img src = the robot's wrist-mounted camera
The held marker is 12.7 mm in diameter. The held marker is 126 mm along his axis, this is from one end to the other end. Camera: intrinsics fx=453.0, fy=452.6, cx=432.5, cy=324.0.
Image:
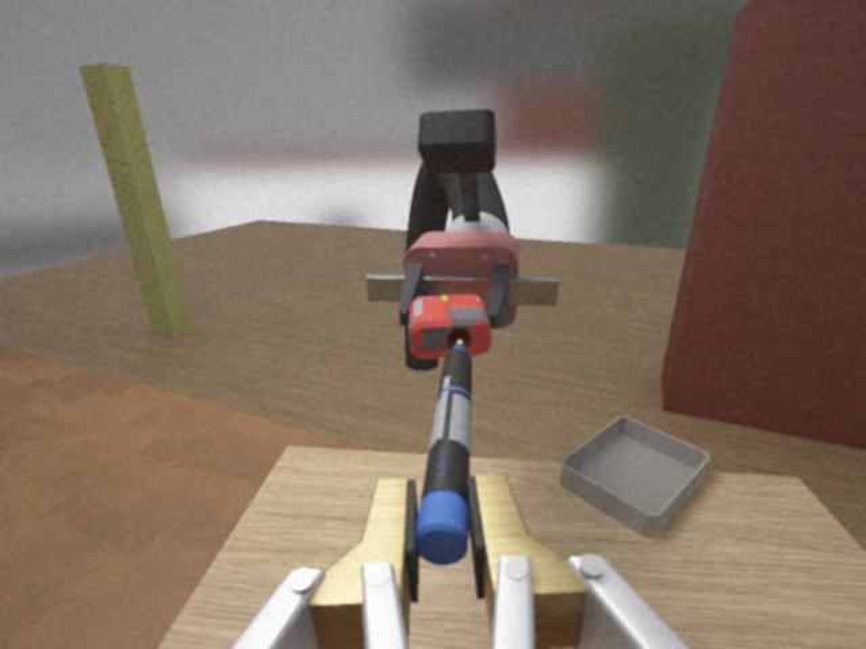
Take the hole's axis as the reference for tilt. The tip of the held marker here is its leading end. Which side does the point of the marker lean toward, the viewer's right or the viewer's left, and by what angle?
The viewer's right, 6°

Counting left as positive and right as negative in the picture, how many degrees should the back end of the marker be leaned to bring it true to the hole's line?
-6°

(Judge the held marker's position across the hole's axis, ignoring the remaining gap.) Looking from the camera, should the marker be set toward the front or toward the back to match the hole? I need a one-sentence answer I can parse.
It should be set toward the back.

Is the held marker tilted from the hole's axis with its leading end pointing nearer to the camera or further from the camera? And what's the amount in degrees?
further, 5°

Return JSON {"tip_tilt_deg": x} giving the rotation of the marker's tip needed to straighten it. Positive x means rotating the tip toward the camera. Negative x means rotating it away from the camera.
{"tip_tilt_deg": 5}

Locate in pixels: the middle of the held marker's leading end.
[460, 341]

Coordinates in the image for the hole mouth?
[459, 339]

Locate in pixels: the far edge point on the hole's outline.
[461, 350]

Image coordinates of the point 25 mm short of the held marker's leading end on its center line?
[458, 363]

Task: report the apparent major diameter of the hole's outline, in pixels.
26 px

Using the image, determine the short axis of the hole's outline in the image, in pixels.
23 px

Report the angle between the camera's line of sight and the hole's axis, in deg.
26°

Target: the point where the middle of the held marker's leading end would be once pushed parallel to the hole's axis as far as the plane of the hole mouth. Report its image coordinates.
[458, 332]
